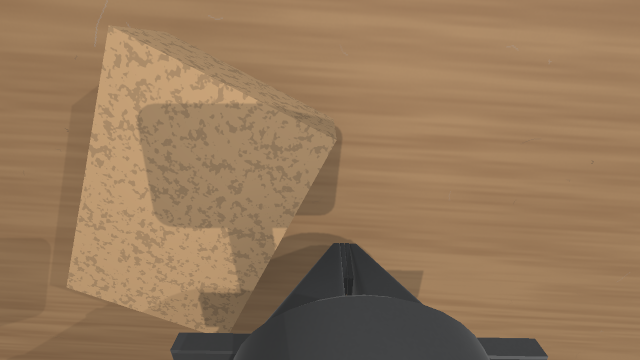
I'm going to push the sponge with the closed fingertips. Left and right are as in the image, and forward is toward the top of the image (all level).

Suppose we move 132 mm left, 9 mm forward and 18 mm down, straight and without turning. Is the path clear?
No

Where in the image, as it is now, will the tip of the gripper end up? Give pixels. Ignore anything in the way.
(76, 211)
